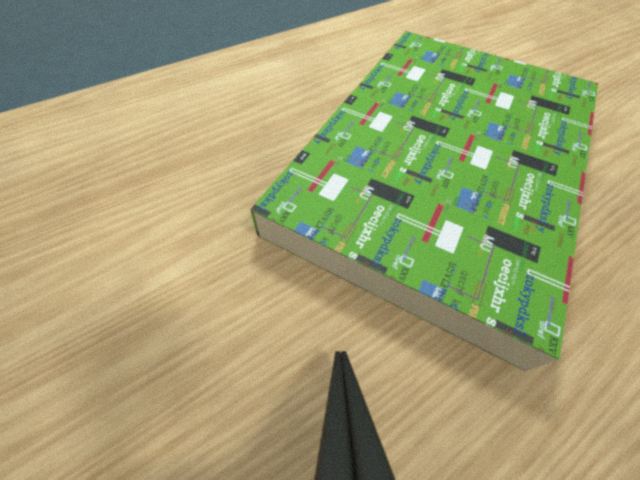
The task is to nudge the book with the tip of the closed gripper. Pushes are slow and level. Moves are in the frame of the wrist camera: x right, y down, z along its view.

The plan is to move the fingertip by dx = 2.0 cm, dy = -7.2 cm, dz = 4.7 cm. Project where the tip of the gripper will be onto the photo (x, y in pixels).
(371, 198)

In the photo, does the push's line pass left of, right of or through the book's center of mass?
Left of it

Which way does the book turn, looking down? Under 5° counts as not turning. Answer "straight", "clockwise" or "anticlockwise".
clockwise

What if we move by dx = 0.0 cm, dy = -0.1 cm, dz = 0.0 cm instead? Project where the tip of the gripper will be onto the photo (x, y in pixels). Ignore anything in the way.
(339, 365)

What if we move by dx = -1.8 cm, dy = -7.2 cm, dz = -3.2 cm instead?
(286, 165)
